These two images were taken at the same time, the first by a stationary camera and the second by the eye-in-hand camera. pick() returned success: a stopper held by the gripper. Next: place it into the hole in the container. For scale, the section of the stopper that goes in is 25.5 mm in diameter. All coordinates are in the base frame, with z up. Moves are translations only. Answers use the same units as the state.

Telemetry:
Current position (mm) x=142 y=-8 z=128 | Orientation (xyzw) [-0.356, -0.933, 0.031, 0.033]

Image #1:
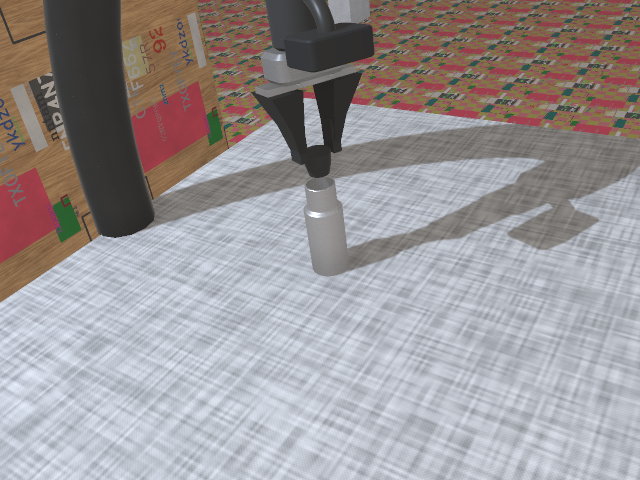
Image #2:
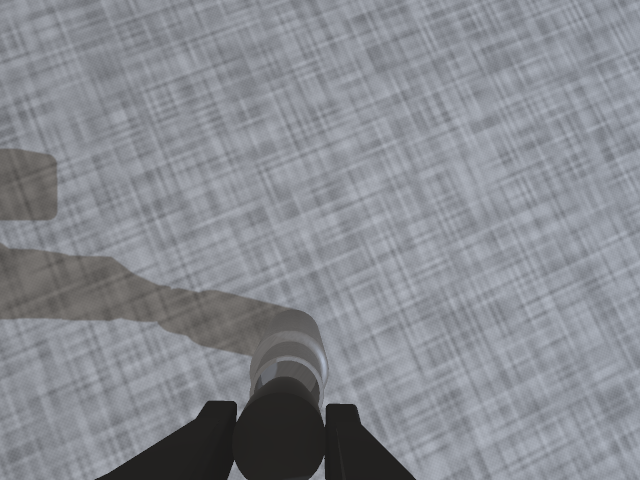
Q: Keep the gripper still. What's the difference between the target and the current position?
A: x=0 y=0 z=0
